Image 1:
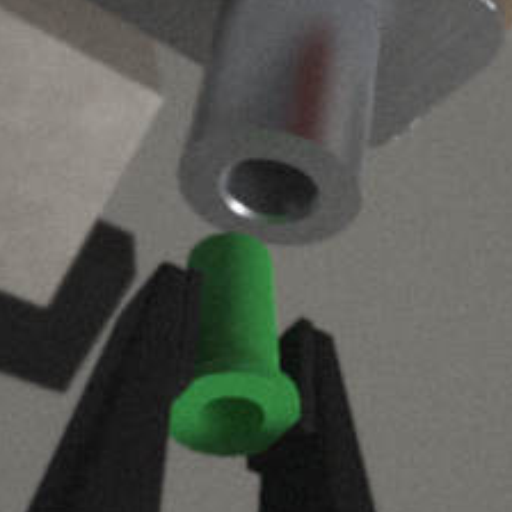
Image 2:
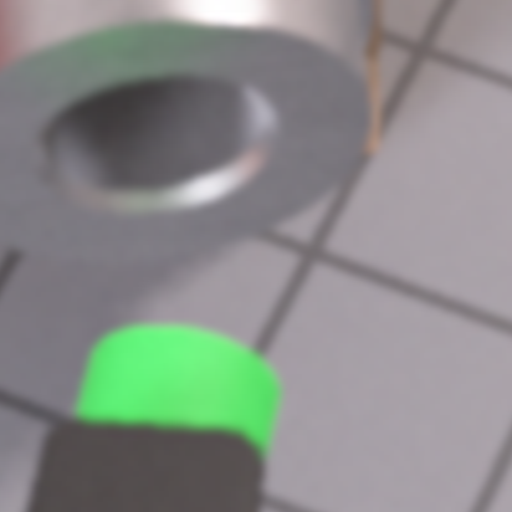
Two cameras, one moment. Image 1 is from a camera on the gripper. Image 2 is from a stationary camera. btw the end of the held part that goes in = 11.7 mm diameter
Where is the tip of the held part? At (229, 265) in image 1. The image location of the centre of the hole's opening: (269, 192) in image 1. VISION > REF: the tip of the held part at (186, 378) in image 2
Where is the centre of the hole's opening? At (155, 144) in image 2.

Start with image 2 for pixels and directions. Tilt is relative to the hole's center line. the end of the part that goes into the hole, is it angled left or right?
right
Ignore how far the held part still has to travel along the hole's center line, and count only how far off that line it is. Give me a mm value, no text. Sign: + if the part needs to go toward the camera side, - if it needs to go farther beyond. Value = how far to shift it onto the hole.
3.8
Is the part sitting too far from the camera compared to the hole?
Yes
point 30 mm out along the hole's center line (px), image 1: (235, 374)
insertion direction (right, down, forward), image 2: [-0.21, -0.77, 0.60]
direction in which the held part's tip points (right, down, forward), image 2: [0.11, -0.75, 0.65]
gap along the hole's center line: 14.7 mm
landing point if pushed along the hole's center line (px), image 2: (159, 176)
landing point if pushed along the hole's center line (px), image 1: (246, 182)
